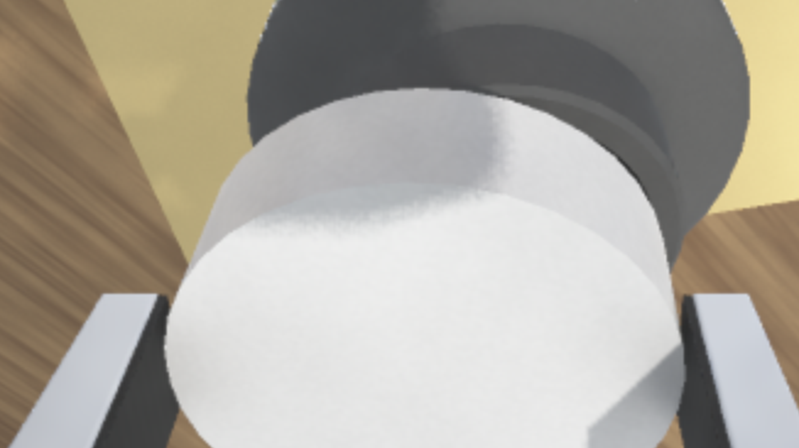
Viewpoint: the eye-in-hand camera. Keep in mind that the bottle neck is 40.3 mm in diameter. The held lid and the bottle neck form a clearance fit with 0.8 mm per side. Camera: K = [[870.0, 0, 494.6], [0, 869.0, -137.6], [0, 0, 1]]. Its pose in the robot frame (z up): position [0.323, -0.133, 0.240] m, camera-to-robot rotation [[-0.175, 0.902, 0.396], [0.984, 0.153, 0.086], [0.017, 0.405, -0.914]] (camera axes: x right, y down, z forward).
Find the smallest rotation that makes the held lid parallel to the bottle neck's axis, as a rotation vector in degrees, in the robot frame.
[-2, -1, 0]

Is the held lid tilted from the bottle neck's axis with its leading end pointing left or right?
right

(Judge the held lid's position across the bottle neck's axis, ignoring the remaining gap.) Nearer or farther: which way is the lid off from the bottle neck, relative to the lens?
Nearer

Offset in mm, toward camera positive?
2.0 mm

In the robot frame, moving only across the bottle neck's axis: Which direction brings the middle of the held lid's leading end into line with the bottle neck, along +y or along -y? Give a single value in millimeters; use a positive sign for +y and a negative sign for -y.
7.4

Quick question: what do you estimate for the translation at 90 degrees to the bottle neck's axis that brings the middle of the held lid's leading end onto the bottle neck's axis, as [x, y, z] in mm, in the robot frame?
[0.8, 7.4, 0.0]

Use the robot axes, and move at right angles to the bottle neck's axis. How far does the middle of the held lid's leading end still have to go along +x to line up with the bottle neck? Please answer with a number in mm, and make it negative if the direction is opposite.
0.8

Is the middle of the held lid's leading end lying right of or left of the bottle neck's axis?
left

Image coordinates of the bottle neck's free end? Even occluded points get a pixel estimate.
[503, 238]

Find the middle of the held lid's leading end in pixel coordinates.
[435, 269]

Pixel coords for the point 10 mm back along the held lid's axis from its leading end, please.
[426, 360]

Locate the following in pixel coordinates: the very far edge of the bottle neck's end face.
[500, 358]

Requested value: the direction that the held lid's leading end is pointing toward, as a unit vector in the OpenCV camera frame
[0.02, -0.41, 0.91]

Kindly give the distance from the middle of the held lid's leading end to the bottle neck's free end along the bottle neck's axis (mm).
5.8 mm

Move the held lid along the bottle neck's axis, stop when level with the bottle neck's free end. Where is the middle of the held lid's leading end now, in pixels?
[437, 224]
